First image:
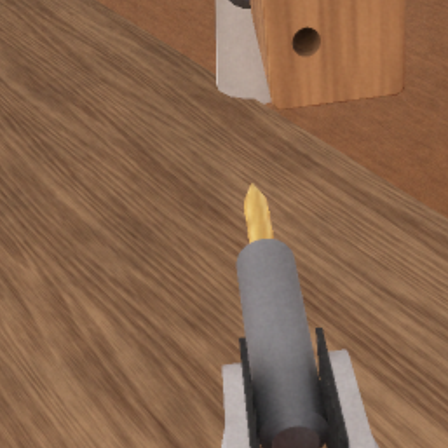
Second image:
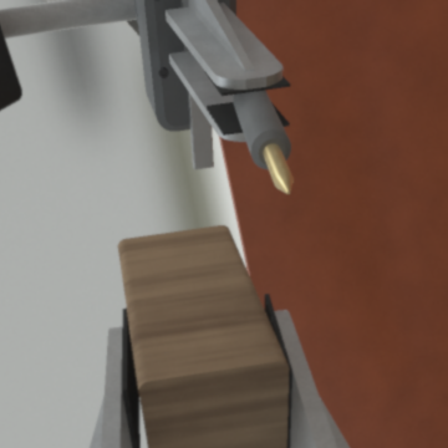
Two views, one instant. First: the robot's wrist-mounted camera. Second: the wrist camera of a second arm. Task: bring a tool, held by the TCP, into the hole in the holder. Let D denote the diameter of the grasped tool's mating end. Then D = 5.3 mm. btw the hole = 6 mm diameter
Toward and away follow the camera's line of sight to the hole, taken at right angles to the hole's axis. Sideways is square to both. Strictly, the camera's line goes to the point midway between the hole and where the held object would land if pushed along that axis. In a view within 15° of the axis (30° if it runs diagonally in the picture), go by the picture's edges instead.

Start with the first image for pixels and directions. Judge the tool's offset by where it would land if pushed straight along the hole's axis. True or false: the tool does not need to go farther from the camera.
True
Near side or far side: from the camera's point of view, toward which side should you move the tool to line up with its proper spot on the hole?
Near side
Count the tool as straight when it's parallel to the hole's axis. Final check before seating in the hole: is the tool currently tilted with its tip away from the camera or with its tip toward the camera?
It is tilted with its tip 5.3° toward the camera.
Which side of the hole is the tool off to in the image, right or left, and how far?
Left, 19 mm
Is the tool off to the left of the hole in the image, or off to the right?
It's off to the left.
